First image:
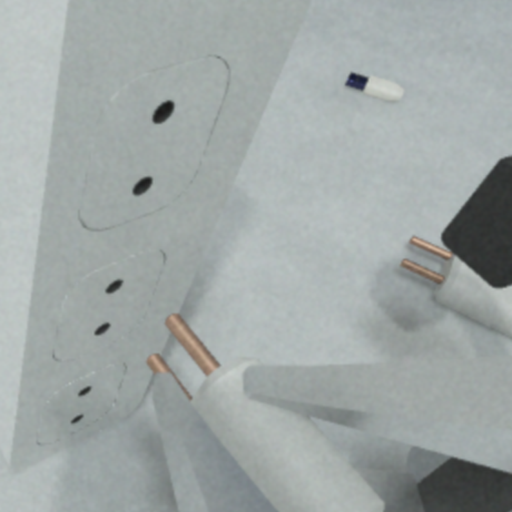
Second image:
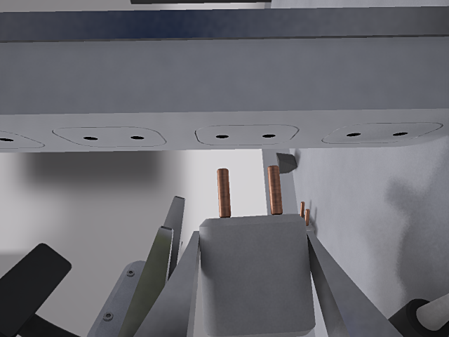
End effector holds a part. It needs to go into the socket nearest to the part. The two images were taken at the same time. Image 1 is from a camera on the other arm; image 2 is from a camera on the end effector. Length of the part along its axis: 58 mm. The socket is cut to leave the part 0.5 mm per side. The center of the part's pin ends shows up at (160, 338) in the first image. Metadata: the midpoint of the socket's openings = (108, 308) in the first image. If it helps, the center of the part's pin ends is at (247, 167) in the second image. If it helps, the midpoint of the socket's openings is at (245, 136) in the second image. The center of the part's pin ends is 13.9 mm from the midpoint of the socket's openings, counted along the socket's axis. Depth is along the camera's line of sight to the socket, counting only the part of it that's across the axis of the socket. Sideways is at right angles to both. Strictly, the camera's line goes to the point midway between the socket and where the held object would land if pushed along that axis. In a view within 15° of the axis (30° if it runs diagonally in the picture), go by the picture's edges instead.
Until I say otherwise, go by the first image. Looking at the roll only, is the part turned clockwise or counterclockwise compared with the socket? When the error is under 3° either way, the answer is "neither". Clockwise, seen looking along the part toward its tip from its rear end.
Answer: neither
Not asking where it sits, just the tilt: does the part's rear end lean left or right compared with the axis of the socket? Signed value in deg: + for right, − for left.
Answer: -1
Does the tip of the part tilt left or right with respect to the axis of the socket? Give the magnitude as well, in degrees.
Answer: 1° right
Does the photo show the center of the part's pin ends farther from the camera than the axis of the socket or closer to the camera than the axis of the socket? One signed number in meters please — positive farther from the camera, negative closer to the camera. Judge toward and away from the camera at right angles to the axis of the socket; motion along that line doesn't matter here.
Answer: 0.0037
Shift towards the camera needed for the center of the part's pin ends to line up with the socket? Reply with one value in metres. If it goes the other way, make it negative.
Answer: 0.0037
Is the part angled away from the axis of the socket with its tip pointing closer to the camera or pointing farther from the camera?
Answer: Closer
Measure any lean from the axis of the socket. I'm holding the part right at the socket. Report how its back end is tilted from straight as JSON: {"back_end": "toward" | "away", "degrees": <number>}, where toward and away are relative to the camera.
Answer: {"back_end": "away", "degrees": 2}
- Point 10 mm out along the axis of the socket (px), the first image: (129, 337)
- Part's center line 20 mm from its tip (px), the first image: (210, 402)
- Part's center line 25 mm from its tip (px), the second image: (252, 235)
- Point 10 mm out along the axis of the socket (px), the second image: (246, 160)
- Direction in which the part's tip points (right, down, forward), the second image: [-0.06, -0.99, 0.15]
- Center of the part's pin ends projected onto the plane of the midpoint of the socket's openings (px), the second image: (246, 131)
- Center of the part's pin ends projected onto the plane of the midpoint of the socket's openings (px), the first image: (129, 299)
